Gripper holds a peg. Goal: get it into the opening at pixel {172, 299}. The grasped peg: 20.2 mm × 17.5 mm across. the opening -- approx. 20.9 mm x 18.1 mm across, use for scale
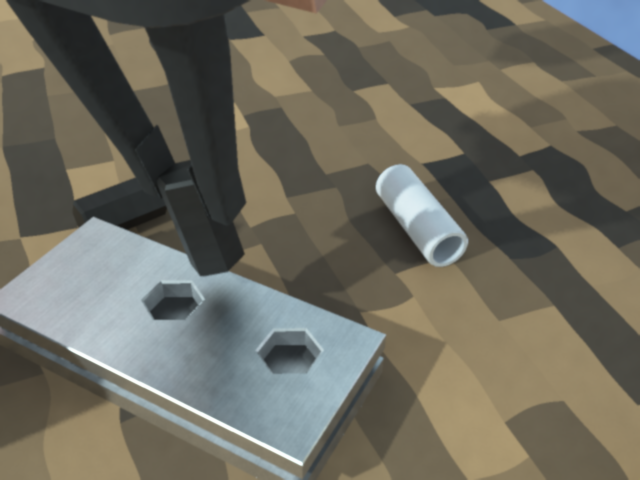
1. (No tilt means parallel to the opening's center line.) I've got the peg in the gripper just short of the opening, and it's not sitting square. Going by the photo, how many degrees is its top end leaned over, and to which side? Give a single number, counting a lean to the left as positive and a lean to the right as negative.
12°

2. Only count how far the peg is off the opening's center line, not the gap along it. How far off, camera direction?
5.1 mm too far from the camera.

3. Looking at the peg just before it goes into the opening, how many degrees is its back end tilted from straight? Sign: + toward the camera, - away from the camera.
-10°

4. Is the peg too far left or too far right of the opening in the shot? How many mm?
Right, 17.6 mm
